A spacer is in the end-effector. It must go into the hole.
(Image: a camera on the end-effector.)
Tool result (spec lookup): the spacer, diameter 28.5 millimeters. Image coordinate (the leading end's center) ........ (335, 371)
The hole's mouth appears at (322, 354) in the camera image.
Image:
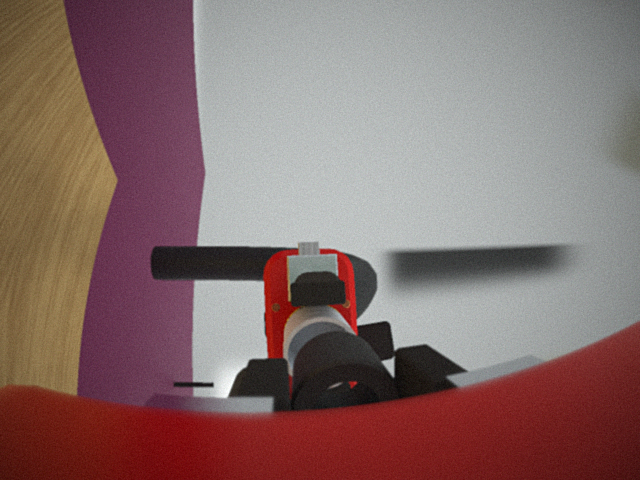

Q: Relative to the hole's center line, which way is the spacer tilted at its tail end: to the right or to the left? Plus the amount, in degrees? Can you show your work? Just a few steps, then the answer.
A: Leading end at (335, 371)
20 mm back along its center line: (343, 398)
If it were straight, that would be at (346, 398)
The difference has a component of 2.6 px to the left
At about 3.69 px/mm, that's 2.6 / 3.69 = 0.7 mm
Its tail end leans asin(0.7 / 20) = 2° that way, so its leading end points to the right
Final answer: 2° left
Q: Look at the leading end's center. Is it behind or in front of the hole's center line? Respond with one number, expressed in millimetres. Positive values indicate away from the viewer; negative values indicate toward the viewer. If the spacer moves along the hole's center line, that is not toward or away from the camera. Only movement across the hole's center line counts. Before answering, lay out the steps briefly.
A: Leading end at (335, 371), hole at (322, 354)
Gap along the axis ≈ 26.5 mm
Pushed straight in, it lands at (326, 347)
Its miss has a component of 6.0 px toward the viewer
Scale that way ≈ 2.23 px/mm
Offset = 6.0 / 2.23 = 2.7 mm
Final answer: -2.7
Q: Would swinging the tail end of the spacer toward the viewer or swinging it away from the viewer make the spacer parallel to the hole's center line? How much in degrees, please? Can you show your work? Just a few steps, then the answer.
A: If it were straight, the spacer would be seen about 25° from end-on
It's seen about 23° from end-on
Its tail end leans 25 - 23 = 2° toward the viewer, so its leading end points away from the viewer
Final answer: 2° away
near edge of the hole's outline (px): (311, 323)
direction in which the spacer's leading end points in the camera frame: [-0.06, 0.03, 1.00]
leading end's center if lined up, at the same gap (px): (331, 380)
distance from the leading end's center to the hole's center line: 3.7 mm
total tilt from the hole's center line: 2°
